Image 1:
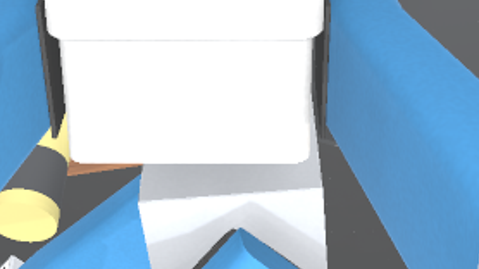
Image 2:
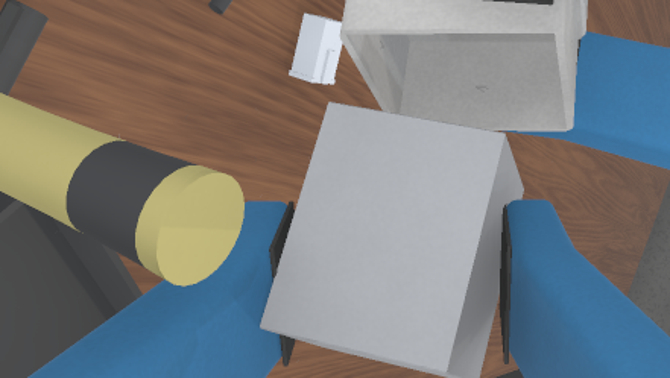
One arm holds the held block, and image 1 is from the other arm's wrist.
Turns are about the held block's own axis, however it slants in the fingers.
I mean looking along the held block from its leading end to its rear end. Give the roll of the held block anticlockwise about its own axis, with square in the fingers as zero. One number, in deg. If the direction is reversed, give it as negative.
-10
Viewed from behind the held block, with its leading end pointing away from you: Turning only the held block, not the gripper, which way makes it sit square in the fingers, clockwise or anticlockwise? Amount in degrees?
Clockwise, 10°
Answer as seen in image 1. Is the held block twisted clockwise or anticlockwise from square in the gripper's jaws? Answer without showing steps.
Clockwise
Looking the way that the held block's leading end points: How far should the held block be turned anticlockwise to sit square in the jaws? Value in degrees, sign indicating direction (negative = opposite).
-10
